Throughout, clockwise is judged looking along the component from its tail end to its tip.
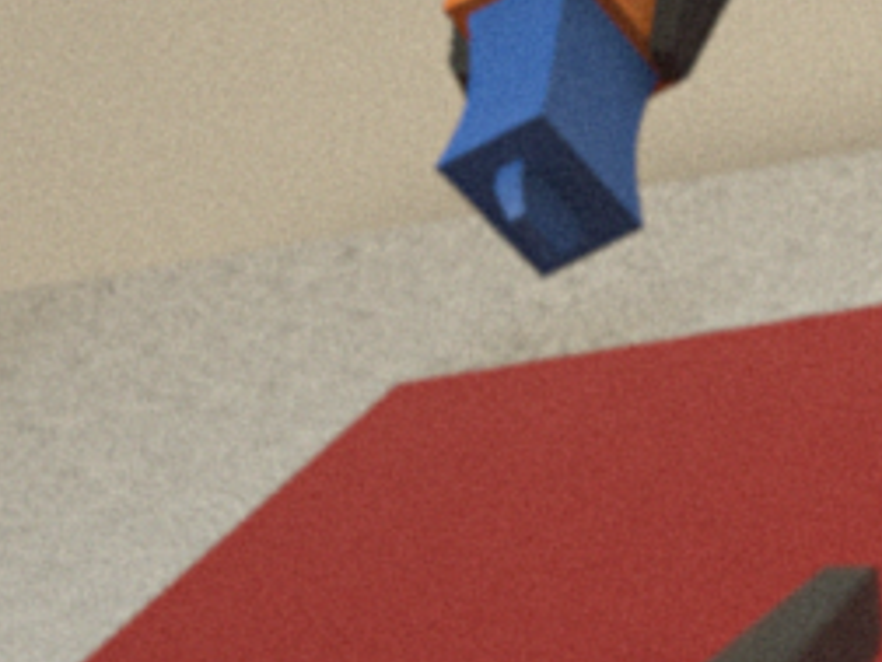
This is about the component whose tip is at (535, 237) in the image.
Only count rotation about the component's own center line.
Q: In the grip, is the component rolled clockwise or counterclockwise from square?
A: clockwise
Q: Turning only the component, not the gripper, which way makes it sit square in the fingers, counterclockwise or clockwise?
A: counterclockwise
